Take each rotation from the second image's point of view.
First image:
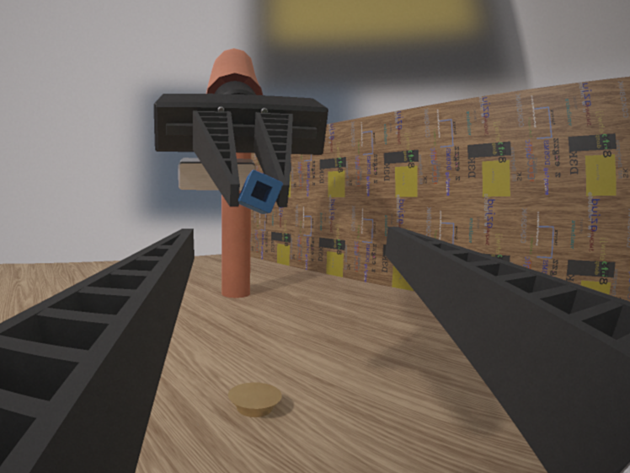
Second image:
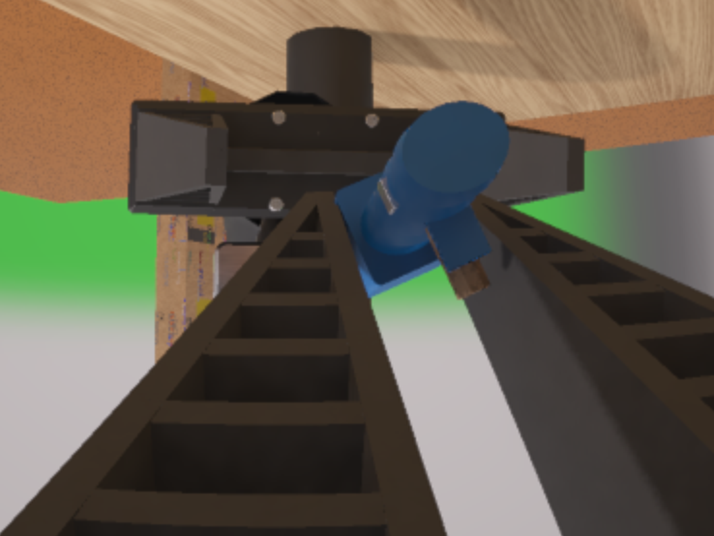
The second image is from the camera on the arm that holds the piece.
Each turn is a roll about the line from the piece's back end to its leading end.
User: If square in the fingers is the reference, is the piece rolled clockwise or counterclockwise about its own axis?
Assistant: Counterclockwise
